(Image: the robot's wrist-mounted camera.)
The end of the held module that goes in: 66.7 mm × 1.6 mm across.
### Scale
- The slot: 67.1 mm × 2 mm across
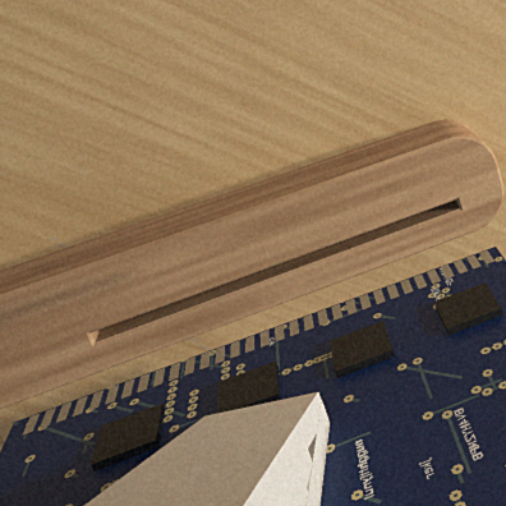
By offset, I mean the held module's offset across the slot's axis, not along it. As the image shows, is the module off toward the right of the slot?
No

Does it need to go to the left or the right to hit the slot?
right

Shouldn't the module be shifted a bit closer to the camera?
No

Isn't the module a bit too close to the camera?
Yes
